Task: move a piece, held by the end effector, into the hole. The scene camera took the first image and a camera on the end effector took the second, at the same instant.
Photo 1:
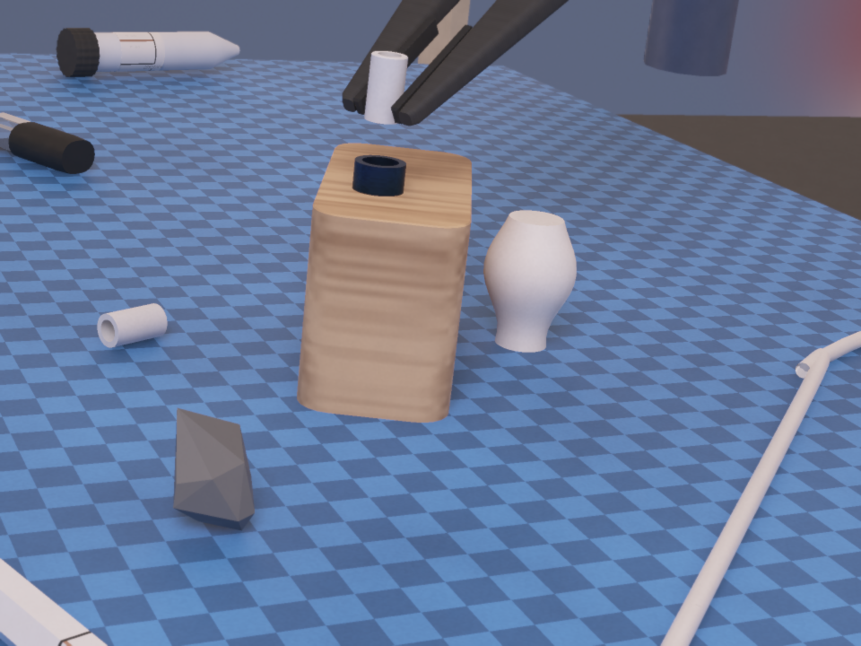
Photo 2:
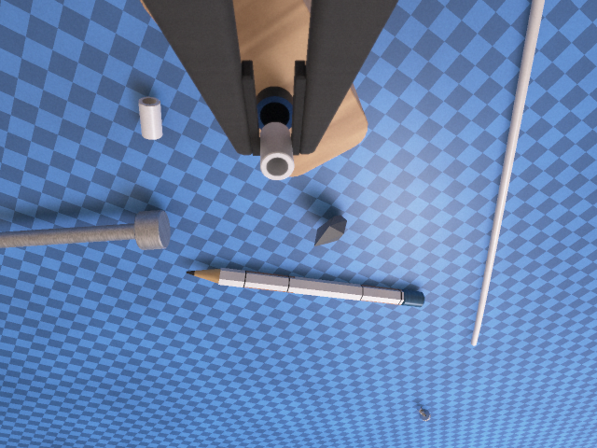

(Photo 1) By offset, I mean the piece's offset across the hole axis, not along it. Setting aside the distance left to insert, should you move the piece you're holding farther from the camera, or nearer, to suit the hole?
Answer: Farther

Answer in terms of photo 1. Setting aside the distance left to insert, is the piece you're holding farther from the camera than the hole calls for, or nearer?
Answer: Nearer

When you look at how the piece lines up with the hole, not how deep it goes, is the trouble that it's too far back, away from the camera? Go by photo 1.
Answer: No
